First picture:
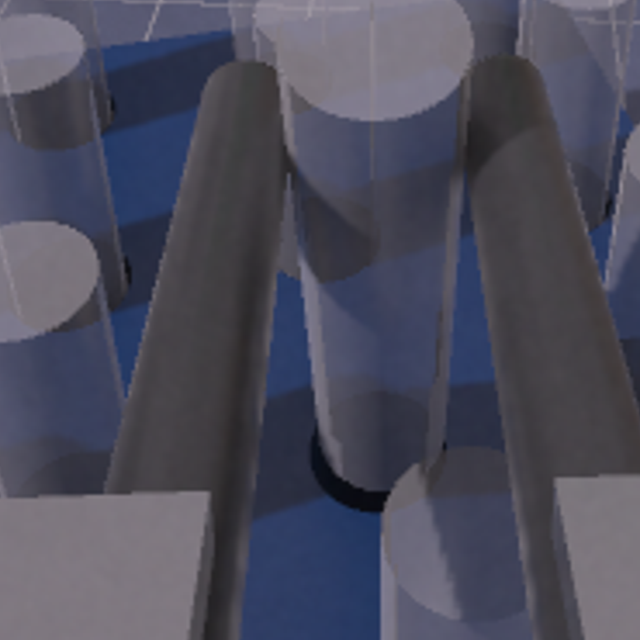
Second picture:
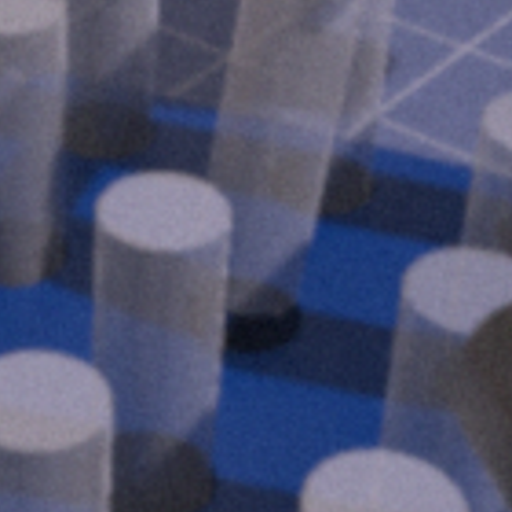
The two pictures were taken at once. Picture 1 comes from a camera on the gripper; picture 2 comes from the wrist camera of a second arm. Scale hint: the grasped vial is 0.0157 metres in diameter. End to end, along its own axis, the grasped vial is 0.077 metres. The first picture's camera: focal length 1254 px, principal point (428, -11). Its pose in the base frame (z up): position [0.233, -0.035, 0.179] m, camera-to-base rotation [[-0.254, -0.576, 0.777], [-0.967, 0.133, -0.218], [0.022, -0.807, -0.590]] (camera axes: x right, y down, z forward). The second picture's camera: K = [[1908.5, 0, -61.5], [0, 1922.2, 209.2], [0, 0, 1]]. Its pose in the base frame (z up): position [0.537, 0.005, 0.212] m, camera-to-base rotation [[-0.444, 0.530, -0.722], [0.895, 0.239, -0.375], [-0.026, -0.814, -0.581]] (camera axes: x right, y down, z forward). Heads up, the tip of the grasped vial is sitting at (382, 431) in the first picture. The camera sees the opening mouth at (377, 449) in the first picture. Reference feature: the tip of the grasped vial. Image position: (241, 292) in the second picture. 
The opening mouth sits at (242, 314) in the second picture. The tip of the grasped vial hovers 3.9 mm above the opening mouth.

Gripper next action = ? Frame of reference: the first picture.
Swing the grasped vial's tail end 12 degrees away from the viewer, pivoting on its tip. Then guide it straight in.
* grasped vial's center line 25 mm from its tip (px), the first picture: (380, 340)
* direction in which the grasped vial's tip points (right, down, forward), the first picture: [-0.02, 0.66, 0.75]
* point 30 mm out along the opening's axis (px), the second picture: (257, 141)
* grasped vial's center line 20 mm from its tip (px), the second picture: (267, 166)
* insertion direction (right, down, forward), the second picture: [0.03, 0.81, 0.58]
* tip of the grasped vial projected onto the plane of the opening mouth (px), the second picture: (239, 313)
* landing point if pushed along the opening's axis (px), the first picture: (382, 449)
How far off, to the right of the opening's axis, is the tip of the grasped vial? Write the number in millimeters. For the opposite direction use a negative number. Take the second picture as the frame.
0
